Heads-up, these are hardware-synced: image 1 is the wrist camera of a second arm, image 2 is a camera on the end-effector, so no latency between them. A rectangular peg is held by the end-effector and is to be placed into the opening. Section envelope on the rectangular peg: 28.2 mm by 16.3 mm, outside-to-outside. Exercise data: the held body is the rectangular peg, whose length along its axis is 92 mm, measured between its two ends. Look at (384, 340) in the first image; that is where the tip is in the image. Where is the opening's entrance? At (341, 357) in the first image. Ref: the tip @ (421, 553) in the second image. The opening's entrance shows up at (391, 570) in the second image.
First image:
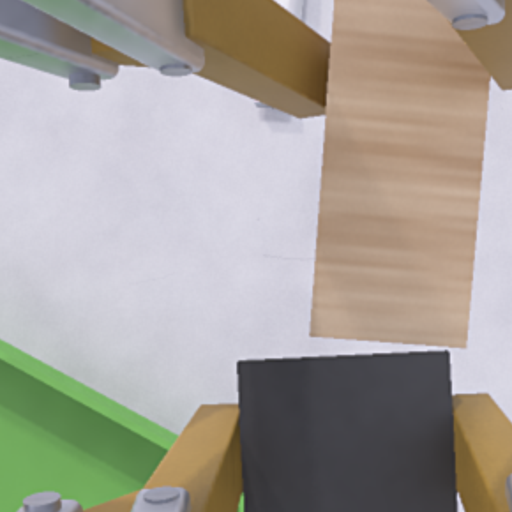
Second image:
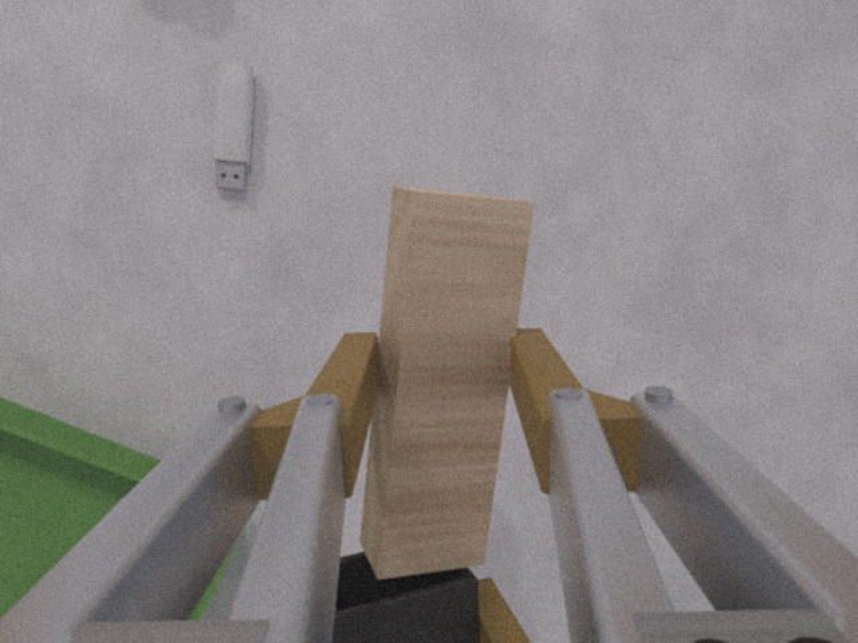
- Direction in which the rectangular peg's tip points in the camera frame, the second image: [-0.11, 0.97, 0.22]
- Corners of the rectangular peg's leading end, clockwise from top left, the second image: (359, 542), (458, 530), (484, 564), (377, 579)
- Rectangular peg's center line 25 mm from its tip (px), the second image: (431, 463)
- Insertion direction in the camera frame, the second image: [0.04, 0.98, 0.18]

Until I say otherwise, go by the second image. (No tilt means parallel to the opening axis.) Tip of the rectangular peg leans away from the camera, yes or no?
Yes

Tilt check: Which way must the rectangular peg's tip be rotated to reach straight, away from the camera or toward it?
The tip must be rotated 3.0° toward the camera.
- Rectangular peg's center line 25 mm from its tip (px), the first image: (395, 205)
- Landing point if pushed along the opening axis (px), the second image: (421, 562)

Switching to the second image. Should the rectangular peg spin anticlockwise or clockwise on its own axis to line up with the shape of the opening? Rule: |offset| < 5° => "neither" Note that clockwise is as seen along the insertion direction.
neither

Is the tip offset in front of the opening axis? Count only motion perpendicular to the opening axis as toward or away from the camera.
No

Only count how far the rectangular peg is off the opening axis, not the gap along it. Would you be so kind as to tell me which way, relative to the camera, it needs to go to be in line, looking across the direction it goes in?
Toward the camera

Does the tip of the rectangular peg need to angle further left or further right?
Further right

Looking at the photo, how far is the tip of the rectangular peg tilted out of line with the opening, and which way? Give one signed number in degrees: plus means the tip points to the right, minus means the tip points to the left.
-8.5°
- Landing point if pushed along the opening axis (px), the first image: (385, 354)
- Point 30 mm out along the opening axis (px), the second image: (384, 458)

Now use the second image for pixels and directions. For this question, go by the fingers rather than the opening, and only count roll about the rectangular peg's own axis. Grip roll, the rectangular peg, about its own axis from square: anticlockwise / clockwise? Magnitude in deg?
22.0° anticlockwise
